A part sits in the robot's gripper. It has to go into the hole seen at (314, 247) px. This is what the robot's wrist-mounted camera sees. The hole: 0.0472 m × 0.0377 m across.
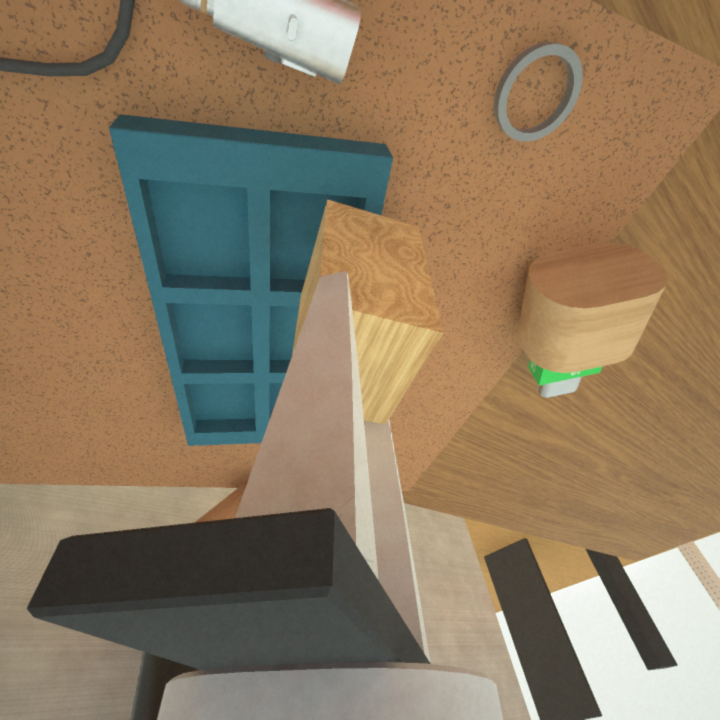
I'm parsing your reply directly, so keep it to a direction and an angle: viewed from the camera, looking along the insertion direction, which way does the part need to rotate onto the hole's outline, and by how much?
counterclockwise 9°
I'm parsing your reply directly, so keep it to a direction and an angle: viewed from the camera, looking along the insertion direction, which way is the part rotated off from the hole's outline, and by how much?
clockwise 9°
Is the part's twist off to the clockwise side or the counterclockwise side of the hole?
clockwise
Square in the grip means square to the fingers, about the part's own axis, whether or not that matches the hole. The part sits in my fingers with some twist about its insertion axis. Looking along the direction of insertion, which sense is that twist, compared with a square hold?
Clockwise
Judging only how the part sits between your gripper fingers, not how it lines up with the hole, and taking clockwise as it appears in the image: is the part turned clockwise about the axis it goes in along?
Yes
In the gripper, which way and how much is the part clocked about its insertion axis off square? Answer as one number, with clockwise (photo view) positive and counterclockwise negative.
31°
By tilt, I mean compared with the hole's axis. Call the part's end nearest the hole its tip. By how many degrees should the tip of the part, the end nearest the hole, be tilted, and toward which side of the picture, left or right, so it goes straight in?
8° to the left
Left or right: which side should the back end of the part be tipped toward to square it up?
Right
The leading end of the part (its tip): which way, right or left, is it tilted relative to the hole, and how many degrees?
Right, 8°
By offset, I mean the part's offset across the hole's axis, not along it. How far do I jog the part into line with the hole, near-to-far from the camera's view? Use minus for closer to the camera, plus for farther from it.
-4.1 mm
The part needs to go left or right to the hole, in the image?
Left
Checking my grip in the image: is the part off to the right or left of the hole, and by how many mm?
Right, 15.6 mm
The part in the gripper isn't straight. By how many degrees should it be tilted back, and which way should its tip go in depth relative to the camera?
2°, tip toward the camera
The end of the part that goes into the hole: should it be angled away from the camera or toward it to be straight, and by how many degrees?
Toward the camera, 2°
